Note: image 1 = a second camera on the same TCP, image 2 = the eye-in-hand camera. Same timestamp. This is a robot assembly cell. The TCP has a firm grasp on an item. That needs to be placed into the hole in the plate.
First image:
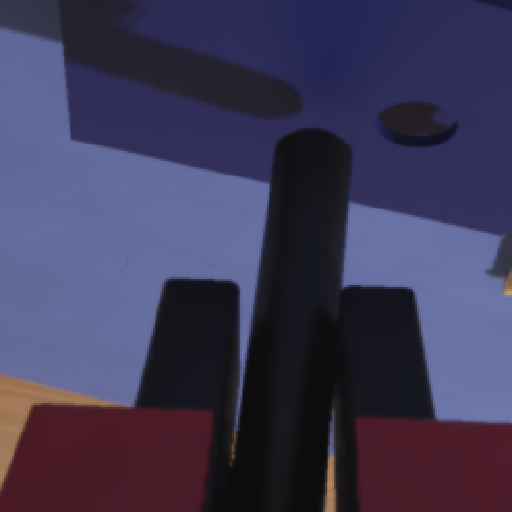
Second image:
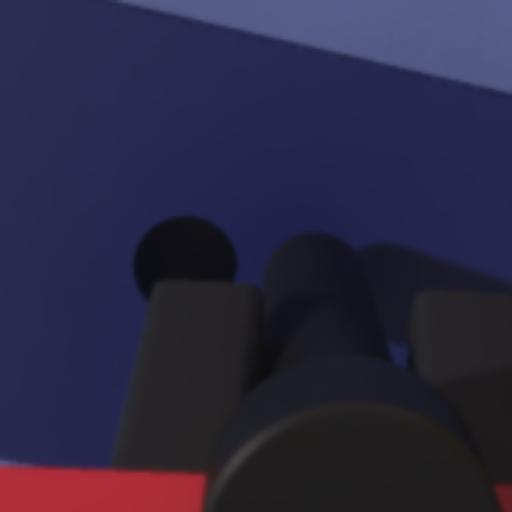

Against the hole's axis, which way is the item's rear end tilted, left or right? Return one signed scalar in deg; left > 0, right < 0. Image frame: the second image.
2
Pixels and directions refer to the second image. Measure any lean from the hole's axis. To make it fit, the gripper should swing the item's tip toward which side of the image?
Left
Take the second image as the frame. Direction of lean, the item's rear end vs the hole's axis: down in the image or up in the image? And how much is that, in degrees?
0 degrees
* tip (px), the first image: [314, 144]
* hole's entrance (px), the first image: [416, 125]
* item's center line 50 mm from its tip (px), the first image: [282, 443]
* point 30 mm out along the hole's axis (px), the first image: [405, 285]
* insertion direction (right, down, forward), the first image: [0.13, -0.87, 0.48]
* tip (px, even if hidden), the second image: [313, 278]
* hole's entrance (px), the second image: [185, 266]
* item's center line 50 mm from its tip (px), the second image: [335, 426]
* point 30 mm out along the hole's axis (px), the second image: [173, 333]
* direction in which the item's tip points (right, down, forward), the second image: [-0.06, -0.14, 0.99]
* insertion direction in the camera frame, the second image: [-0.09, -0.14, 0.99]
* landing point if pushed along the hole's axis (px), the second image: [310, 266]
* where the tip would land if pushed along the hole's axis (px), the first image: [318, 114]
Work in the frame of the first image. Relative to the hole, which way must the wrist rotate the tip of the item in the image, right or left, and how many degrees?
Right, 2 degrees
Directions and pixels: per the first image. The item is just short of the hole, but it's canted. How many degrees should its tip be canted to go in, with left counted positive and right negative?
-2°
